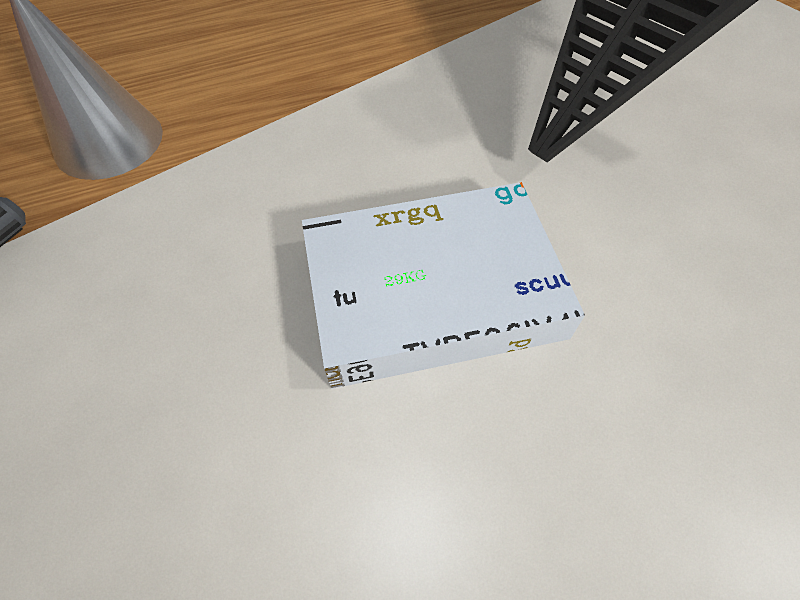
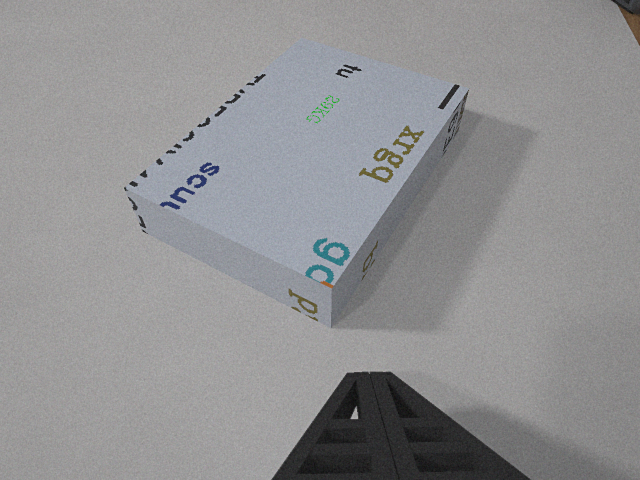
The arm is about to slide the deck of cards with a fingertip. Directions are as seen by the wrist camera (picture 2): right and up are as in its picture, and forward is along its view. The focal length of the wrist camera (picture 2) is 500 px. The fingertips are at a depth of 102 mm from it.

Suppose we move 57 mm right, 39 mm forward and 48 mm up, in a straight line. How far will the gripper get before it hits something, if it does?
All the way
